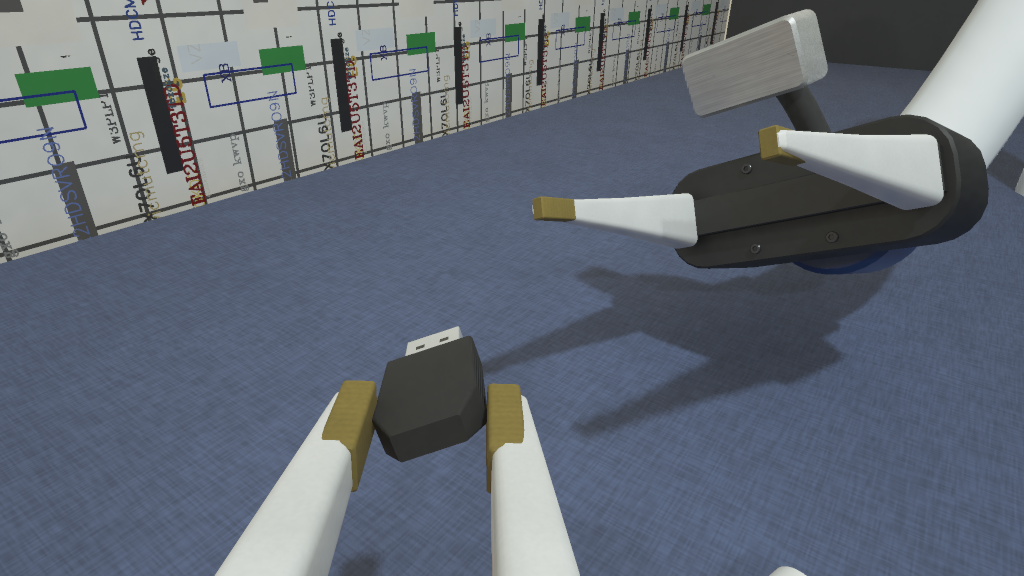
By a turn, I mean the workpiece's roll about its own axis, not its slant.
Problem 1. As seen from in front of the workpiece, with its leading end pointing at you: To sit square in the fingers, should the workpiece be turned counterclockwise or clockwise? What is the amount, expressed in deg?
20° counterclockwise

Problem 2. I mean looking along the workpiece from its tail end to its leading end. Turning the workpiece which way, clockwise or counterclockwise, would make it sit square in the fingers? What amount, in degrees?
20° clockwise

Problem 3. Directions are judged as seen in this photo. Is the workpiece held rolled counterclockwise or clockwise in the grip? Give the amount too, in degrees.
20° counterclockwise

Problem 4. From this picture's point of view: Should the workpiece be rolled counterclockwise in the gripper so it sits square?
no
